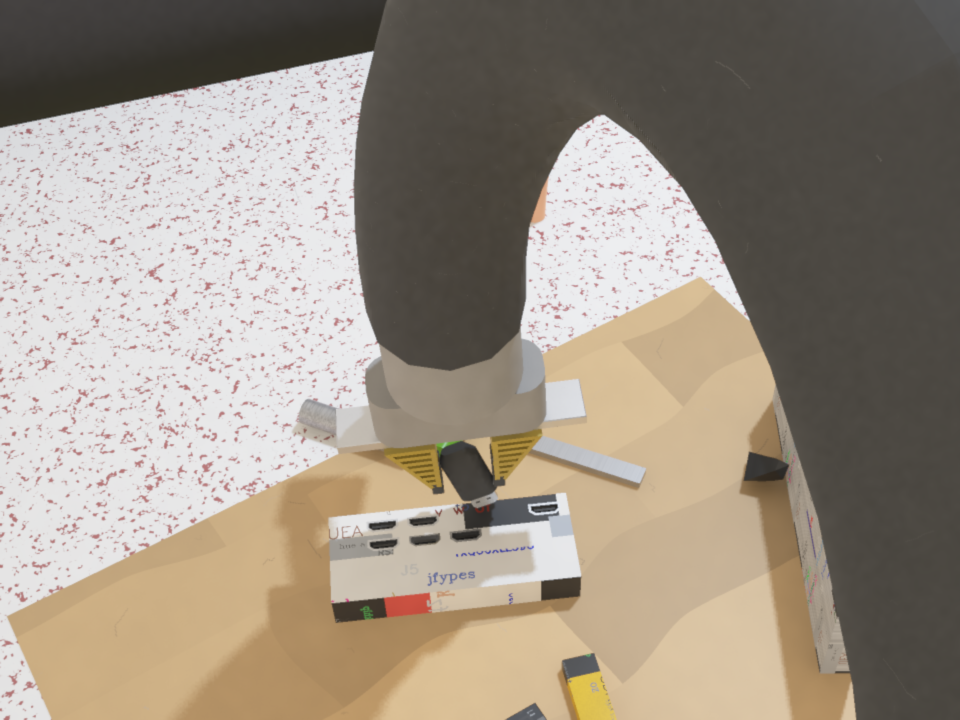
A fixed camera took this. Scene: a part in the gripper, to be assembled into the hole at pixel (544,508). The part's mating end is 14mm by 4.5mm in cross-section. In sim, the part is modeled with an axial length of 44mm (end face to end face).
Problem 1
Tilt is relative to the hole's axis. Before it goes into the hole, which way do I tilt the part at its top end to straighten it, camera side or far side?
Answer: Camera side
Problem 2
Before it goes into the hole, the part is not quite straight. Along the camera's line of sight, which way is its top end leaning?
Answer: Away from the camera
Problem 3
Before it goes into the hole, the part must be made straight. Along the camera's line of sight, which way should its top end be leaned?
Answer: Toward the camera
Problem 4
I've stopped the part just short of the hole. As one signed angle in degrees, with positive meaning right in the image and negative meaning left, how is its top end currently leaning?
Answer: -20°
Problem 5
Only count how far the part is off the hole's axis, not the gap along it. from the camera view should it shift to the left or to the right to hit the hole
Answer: to the right
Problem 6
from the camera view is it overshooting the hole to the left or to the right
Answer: to the left
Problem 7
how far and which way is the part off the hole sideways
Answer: 30.6 mm left
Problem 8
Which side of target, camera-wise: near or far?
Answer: Far.
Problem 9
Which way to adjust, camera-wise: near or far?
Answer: Near.
